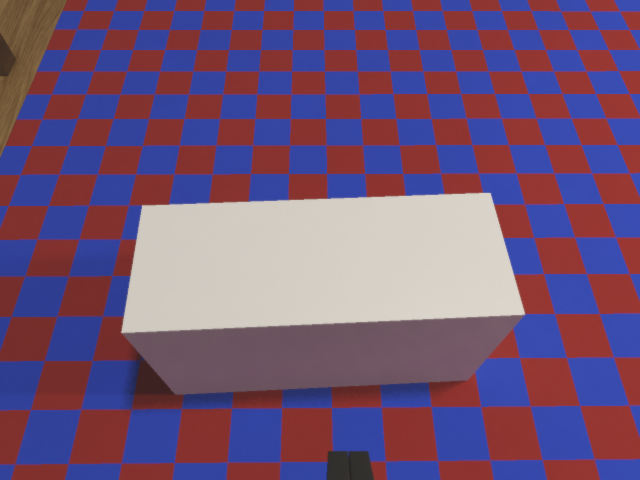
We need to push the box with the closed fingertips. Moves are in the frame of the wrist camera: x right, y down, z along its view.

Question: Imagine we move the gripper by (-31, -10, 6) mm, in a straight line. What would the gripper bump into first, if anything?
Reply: Nothing

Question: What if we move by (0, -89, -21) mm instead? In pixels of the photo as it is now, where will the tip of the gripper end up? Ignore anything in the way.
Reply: (351, 184)

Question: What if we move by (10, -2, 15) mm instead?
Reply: (374, 443)

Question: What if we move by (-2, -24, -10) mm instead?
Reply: (344, 406)

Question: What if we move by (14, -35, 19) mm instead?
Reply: (383, 348)

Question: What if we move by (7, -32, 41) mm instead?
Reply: (360, 343)

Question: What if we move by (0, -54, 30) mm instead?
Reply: (343, 292)
